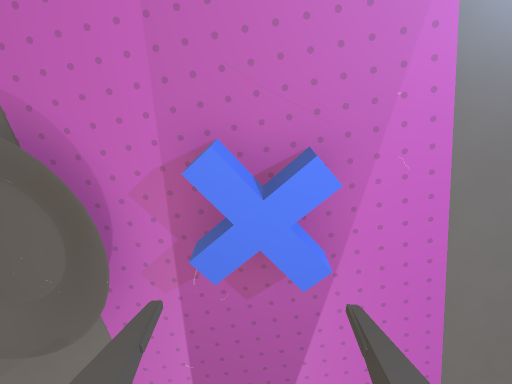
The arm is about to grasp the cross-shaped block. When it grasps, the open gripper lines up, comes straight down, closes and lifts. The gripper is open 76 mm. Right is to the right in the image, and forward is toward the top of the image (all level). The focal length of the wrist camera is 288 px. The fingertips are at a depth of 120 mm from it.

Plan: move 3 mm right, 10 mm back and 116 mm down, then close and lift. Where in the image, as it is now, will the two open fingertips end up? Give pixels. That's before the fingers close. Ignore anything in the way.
(212, 211) and (307, 213)

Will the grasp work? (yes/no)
yes

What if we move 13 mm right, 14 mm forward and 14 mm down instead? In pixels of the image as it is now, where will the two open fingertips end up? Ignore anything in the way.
(199, 255) and (370, 259)

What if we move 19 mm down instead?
(175, 275) and (334, 278)
